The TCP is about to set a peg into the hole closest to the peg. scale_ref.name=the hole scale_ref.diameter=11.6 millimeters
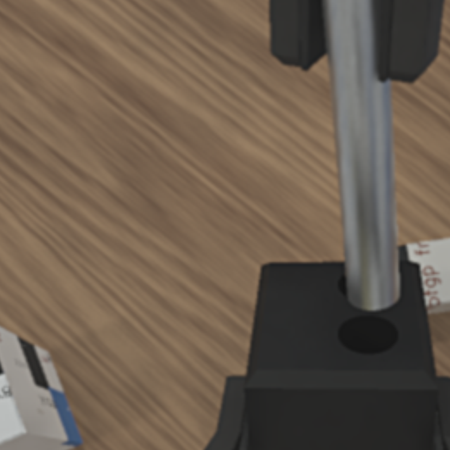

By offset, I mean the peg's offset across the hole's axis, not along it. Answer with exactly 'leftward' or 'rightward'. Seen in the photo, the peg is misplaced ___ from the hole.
rightward
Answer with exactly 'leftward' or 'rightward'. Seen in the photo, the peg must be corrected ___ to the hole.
leftward
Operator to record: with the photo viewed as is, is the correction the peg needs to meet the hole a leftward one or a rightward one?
Leftward
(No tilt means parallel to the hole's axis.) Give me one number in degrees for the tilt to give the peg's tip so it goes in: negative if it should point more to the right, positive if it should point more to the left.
+4.3°
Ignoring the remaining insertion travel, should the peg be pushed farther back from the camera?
No.
